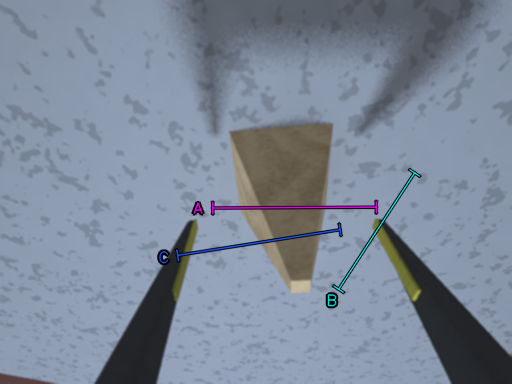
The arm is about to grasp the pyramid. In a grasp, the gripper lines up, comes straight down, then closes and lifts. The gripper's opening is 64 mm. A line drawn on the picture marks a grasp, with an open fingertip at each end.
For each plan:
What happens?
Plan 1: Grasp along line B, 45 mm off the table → The fingers miss it, and close on air.
